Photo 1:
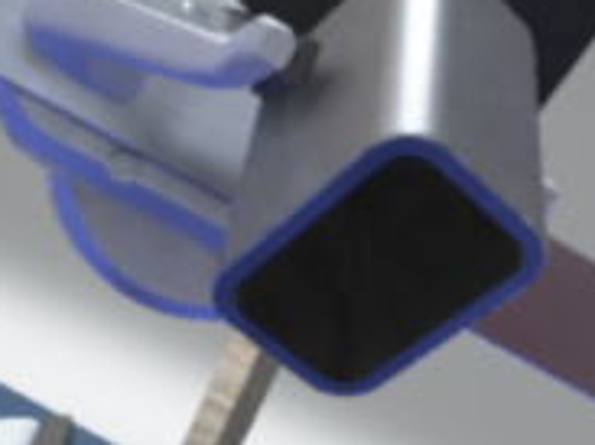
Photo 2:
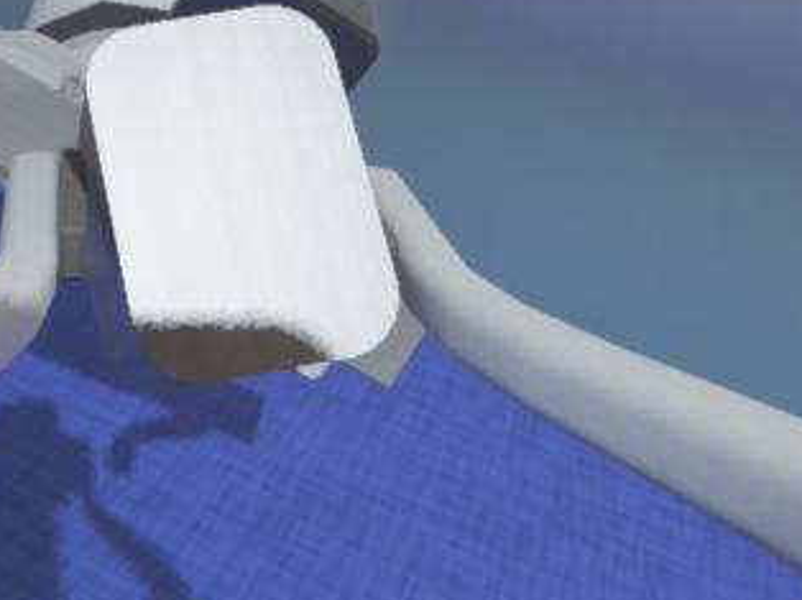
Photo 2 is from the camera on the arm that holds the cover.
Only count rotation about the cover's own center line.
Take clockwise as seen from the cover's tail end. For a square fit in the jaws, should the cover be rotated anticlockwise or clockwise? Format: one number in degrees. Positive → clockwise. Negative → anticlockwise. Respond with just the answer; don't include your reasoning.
12

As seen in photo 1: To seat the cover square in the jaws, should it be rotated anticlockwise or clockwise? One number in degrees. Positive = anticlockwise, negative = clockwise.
12

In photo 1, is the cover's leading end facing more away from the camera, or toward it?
toward

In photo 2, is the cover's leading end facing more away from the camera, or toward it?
away

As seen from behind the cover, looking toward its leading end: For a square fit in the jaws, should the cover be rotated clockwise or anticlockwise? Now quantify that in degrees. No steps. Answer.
clockwise, 12°

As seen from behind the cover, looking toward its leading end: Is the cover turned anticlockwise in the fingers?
yes
